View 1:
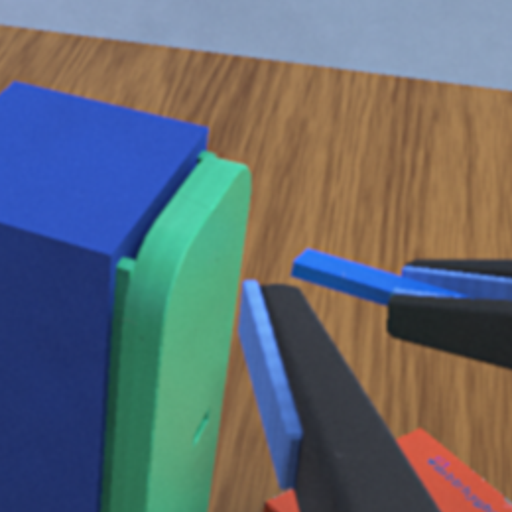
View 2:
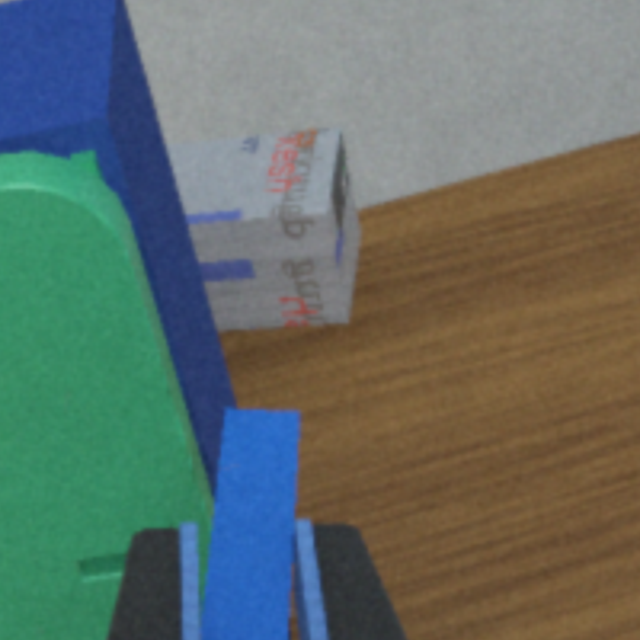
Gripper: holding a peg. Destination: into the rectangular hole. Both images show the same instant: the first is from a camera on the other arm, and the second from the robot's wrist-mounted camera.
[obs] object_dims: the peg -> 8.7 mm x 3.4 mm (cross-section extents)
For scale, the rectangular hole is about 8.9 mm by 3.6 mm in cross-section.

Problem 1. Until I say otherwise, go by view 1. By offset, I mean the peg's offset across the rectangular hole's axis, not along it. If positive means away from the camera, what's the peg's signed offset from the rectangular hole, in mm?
+1 mm
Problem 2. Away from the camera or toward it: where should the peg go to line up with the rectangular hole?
Toward it
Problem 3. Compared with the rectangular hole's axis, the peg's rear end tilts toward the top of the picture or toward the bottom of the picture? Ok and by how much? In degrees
down, 1.7°
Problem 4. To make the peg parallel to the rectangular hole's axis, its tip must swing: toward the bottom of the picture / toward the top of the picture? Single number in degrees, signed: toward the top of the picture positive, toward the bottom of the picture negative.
-1.7
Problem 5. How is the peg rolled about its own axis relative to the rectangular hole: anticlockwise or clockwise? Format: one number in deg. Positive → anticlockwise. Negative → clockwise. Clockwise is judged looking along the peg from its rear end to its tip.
-11.8
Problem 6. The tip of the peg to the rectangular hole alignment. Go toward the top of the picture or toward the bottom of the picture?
down
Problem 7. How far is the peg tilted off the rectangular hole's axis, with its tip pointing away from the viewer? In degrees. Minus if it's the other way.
5.2
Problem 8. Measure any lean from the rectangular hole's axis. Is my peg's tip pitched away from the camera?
Yes.
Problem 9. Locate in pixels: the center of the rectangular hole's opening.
(201, 427)
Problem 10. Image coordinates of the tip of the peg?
(298, 262)
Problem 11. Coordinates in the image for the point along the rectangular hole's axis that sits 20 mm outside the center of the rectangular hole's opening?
(294, 459)
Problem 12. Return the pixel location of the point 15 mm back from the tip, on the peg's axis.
(369, 283)
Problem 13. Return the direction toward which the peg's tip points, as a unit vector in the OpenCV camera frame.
[-0.82, -0.28, 0.50]
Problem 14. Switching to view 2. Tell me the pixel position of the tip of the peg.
(262, 421)
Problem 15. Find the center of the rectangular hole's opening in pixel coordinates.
(110, 566)
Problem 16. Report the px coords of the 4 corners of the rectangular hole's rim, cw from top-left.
(76, 562), (138, 552), (145, 570), (83, 579)
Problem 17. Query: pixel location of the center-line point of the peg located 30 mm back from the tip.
(246, 609)
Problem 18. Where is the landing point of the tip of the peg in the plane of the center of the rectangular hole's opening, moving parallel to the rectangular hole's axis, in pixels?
(259, 373)
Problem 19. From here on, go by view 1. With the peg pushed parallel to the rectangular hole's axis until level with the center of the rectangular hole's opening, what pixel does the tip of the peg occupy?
(256, 250)
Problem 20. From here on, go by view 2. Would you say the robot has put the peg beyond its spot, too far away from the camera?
No
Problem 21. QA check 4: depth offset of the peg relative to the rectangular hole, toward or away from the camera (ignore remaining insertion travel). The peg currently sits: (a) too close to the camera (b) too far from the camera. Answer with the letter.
a
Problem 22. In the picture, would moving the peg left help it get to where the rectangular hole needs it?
Yes
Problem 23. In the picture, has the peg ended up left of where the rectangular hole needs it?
No
